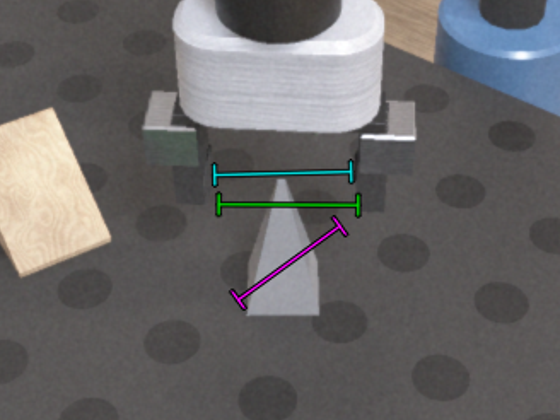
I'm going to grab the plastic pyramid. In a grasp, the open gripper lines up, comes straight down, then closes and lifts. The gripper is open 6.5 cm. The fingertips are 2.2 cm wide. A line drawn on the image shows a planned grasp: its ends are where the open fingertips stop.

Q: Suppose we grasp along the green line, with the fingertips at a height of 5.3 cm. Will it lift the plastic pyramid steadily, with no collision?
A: Yes.
